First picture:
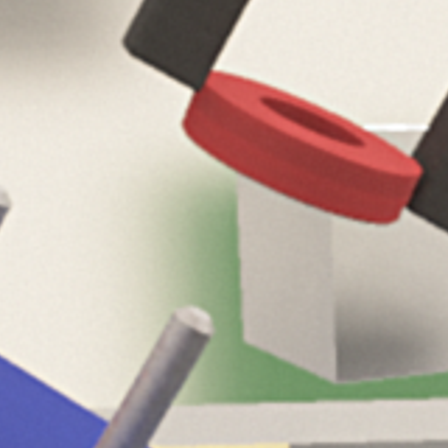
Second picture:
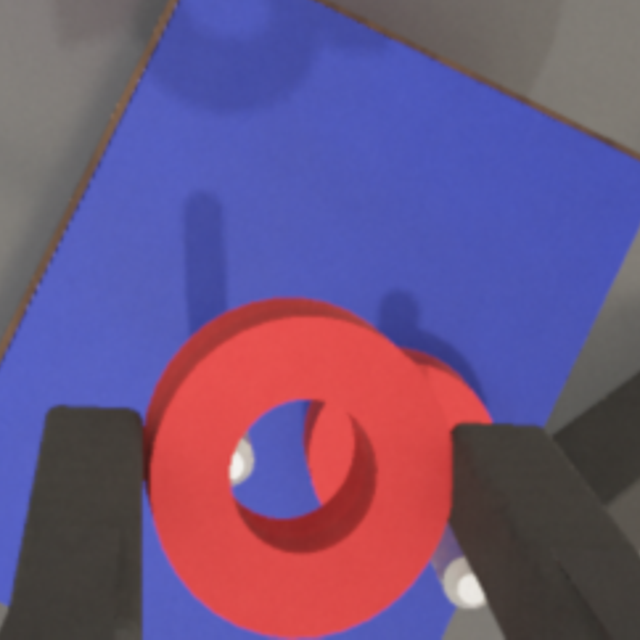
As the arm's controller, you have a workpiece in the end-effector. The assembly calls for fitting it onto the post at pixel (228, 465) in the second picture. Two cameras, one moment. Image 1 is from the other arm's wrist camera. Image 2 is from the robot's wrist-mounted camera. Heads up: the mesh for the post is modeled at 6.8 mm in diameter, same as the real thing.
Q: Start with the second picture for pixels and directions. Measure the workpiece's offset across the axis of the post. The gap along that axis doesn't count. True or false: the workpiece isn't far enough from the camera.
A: True

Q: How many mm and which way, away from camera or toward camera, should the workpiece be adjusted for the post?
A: 13.7 mm away from the camera.

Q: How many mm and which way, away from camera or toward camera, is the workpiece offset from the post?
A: 13.7 mm toward the camera.

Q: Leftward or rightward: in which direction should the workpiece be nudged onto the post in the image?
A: Leftward

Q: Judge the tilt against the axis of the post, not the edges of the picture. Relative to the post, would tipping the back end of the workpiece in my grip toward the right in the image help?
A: No
